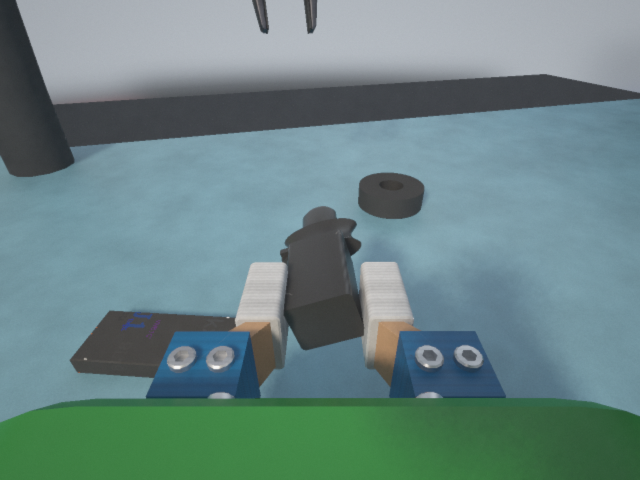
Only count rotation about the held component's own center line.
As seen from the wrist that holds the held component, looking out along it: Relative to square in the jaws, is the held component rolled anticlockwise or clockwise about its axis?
anticlockwise

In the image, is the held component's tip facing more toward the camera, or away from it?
away

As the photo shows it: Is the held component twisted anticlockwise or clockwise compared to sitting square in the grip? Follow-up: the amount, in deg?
anticlockwise, 18°

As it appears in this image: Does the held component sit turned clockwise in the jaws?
no
